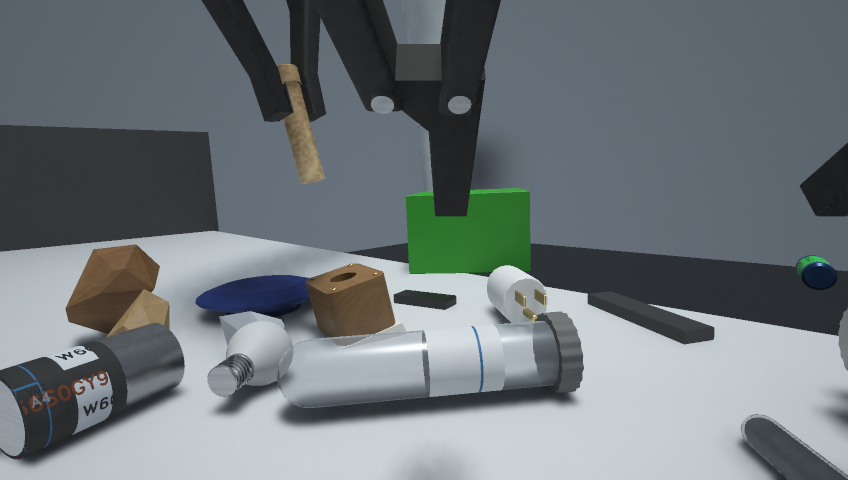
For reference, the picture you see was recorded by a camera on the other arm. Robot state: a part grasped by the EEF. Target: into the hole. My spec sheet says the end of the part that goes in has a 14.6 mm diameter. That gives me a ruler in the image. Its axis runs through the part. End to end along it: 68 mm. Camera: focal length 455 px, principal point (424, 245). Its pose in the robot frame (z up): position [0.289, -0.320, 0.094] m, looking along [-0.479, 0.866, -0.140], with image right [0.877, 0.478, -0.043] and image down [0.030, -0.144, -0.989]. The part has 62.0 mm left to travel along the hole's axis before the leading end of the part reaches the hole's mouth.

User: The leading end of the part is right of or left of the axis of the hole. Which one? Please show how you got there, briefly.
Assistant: Tip at (313, 180), hole at (343, 277)
Gap along the axis ≈ 62.0 mm
Pushed straight in, it lands at (338, 276)
Its miss has a component of 4.0 px left
Scale that way ≈ 1.61 px/mm
Offset = 4.0 / 1.61 = 2.5 mm
Answer: left
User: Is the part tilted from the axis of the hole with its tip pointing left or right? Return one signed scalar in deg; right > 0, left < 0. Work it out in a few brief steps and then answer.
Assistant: Tip at (313, 180)
50 mm back along its center line: (290, 99)
If it were straight, that would be at (290, 95)
The difference has a component of 0.3 px left
At about 1.75 px/mm, that's 0.3 / 1.75 = 0.2 mm
Its rear end leans asin(0.2 / 50) = 0° that way
Answer: 0
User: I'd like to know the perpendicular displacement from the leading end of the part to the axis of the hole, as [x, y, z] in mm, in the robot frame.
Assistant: [3.9, -0.6, 0.3]
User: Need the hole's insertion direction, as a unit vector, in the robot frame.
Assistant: [0.10, 0.17, -0.98]
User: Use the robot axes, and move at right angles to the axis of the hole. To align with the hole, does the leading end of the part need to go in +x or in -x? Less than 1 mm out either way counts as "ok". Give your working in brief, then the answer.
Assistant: Move right ≈ 2.5 mm, along [0.73, 0.66, 0.18]
Move away from the camera ≈ -3.1 mm, along [-0.67, 0.74, 0.06]
x: 2.5 × 0.73 + -3.1 × -0.67 = 3.9 mm
Answer: +x
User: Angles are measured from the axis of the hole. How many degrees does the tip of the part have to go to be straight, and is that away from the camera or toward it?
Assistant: 10°, away from the camera
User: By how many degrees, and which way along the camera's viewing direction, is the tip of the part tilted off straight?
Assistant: 10° toward the camera
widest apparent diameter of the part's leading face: 25 px
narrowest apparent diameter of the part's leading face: 3 px
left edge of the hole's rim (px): (329, 280)
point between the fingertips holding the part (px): (296, 117)
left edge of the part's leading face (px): (300, 183)
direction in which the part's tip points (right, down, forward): [0.25, 0.97, 0.06]
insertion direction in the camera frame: [0.21, 0.95, 0.24]
